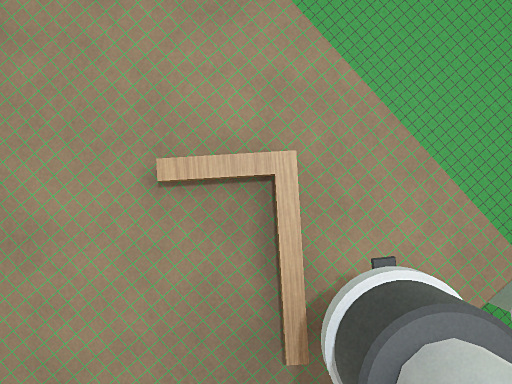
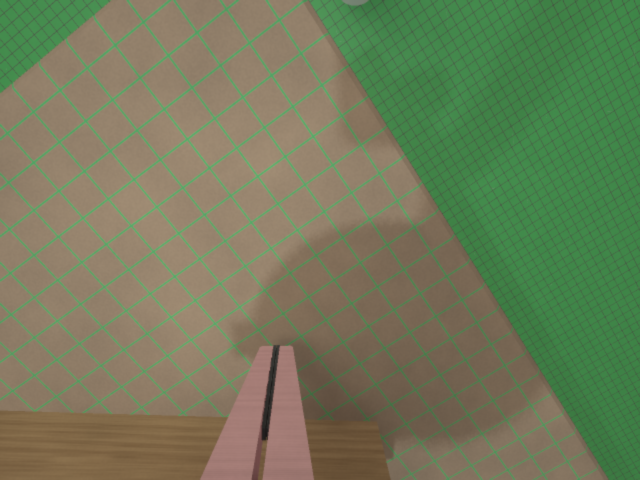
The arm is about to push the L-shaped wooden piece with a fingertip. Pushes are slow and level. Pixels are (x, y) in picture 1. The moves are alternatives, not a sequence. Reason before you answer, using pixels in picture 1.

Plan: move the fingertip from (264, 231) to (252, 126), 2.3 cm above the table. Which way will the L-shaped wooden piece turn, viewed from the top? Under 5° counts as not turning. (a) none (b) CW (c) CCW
Center of mass: (264, 224)
The line of the push goes through the center of mass.
That leaves almost no lever to turn it.
Answer: a

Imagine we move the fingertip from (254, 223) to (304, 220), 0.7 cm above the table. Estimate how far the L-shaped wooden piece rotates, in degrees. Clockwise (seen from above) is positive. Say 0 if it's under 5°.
Center of mass: (264, 224)
Looking along the push, its line passes 0.1 cm left of the center of mass.
That leaves almost no lever to turn it.
Answer: 0

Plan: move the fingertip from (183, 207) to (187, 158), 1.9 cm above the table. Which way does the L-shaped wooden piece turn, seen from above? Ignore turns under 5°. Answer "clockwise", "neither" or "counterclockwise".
Center of mass: (264, 224)
Looking along the push, its line passes 6.3 cm left of the center of mass.
Pushing on the left turns it clockwise.
Answer: clockwise

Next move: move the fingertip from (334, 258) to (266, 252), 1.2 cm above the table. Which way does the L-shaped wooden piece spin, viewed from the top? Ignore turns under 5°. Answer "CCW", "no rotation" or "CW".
Center of mass: (264, 224)
Looking along the push, its line passes 2.2 cm left of the center of mass.
Pushing on the left turns it clockwise.
Answer: CW

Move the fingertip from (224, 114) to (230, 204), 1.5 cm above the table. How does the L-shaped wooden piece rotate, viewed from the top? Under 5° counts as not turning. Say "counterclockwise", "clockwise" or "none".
Center of mass: (264, 224)
Looking along the push, its line passes 2.5 cm right of the center of mass.
Pushing on the right turns it counterclockwise.
Answer: counterclockwise
